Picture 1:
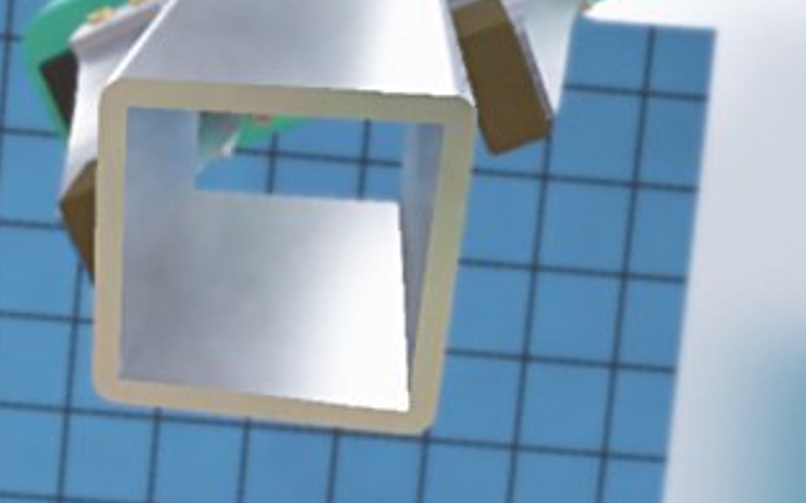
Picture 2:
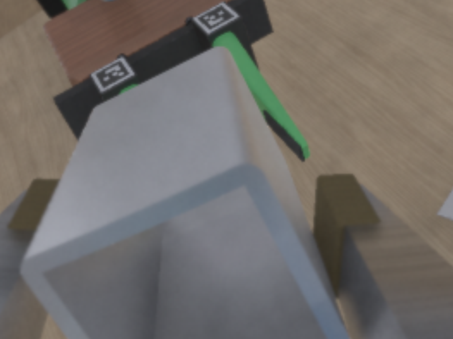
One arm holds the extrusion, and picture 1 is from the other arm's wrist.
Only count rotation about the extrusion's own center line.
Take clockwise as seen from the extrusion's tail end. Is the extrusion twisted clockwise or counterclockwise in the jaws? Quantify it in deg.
Counterclockwise, 26 degrees
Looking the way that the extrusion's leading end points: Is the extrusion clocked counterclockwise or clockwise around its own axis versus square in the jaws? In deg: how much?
Counterclockwise, 26 degrees
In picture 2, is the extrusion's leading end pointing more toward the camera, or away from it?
Away
